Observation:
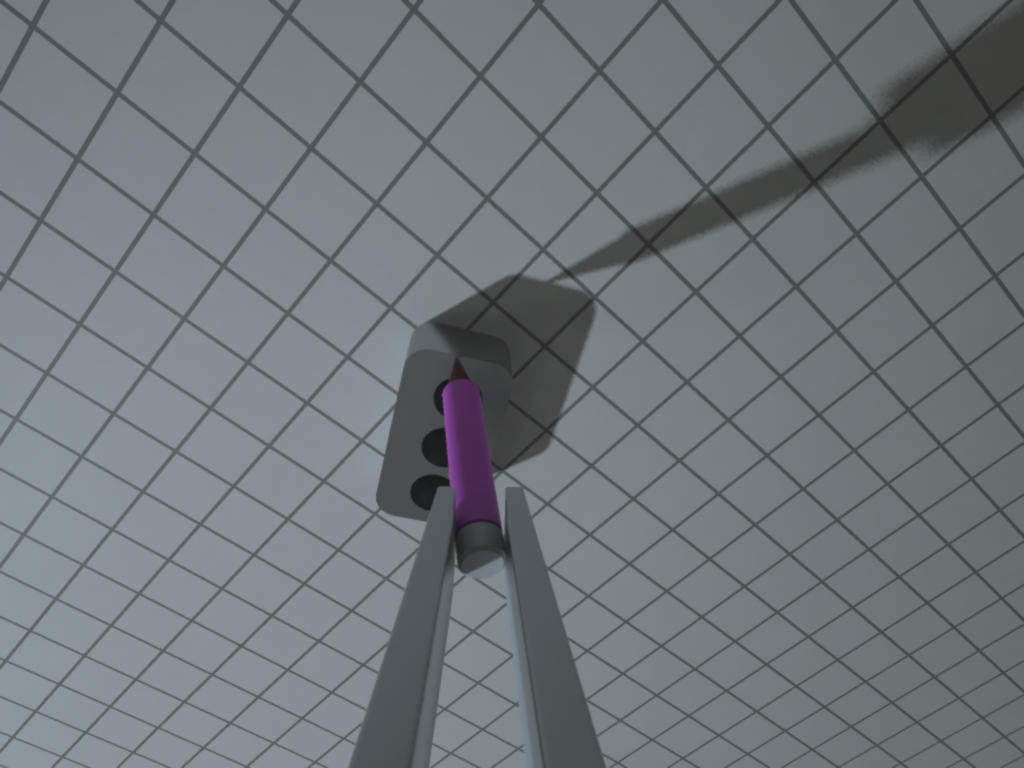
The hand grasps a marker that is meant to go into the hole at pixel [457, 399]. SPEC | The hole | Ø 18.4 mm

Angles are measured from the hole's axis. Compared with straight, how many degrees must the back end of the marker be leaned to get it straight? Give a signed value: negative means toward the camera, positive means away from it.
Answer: -7°
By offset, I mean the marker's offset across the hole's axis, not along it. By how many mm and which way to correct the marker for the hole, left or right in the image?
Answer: 1 mm right
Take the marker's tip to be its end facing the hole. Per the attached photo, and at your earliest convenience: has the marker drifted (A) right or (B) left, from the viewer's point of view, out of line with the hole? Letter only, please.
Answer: B
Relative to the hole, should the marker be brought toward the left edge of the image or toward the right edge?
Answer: It should be brought toward the right edge.
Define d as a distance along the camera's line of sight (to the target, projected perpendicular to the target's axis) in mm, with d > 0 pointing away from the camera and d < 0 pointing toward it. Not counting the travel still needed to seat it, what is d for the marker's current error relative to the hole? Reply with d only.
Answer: -17
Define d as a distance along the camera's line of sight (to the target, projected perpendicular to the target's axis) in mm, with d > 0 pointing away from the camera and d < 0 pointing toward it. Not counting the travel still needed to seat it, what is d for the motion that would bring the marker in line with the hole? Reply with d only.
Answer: 17
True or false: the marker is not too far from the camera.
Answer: True
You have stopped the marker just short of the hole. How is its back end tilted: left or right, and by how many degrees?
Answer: Right, 6°
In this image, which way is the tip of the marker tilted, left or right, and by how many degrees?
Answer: Left, 6 degrees
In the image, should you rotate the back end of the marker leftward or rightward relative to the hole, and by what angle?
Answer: Leftward, 6°
